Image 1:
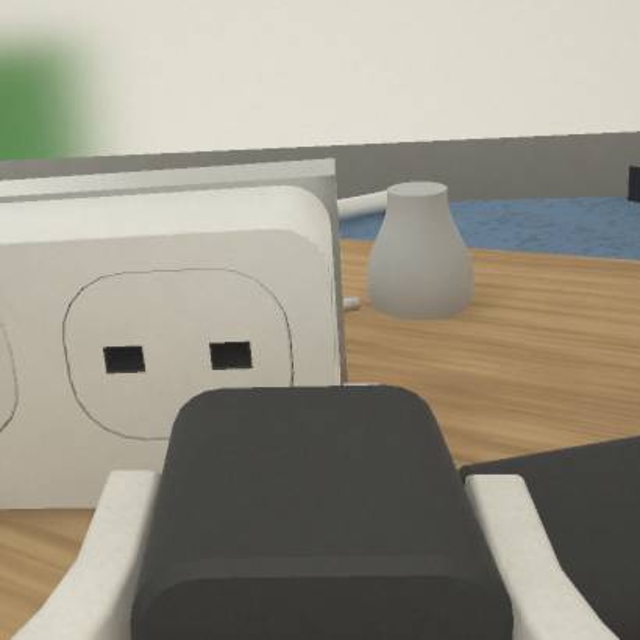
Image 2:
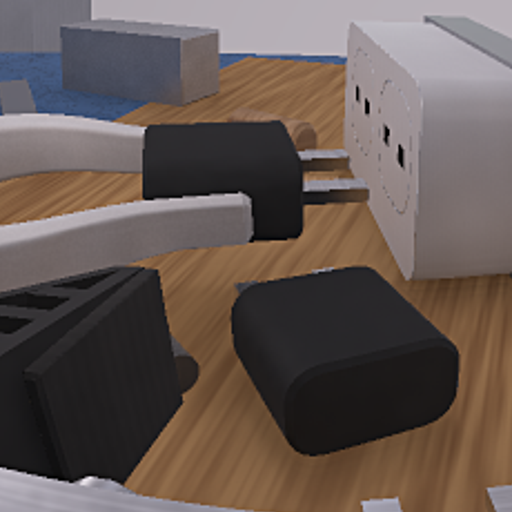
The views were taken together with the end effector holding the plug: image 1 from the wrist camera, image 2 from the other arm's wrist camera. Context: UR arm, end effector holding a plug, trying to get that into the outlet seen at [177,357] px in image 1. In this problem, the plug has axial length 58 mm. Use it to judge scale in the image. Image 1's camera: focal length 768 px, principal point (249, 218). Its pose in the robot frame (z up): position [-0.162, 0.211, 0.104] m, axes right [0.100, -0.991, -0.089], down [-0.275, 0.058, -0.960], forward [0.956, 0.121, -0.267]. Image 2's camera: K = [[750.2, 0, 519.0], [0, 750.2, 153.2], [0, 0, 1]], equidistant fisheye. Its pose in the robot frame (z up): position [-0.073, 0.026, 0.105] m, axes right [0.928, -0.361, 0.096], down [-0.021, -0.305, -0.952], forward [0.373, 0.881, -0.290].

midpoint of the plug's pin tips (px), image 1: (299, 393)
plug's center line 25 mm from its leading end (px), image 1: (306, 475)
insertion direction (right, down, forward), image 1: [0.10, -0.27, 0.96]
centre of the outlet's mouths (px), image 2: (393, 145)
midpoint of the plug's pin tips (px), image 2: (357, 174)
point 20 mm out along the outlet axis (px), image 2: (329, 146)
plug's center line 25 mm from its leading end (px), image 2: (267, 178)
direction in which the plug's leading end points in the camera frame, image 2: [0.89, -0.04, 0.45]
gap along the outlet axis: 16 mm
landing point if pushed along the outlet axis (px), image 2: (411, 172)
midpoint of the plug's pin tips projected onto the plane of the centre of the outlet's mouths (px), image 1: (302, 354)
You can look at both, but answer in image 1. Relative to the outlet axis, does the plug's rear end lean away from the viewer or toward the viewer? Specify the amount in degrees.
2 degrees toward
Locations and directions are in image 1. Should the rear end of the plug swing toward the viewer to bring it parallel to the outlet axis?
no
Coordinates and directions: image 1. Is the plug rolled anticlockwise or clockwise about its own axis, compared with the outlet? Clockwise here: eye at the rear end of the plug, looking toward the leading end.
clockwise
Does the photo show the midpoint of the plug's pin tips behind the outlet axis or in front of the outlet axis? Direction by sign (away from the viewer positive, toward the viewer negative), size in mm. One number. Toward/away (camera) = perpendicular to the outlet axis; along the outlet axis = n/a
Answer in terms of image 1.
-8
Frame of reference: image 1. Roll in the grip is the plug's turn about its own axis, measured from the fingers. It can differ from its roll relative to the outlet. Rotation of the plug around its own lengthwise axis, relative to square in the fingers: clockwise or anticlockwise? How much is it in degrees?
0 degrees
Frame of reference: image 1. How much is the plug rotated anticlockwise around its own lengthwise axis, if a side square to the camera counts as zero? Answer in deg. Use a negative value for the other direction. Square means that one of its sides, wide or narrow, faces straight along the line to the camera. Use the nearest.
-3
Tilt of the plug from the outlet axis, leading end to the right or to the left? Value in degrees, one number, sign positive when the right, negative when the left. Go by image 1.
-4
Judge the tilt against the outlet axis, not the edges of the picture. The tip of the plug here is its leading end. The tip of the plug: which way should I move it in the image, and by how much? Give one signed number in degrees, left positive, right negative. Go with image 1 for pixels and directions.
-4°
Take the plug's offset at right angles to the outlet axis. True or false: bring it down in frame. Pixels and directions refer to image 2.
False
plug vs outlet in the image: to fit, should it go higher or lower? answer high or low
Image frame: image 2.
high
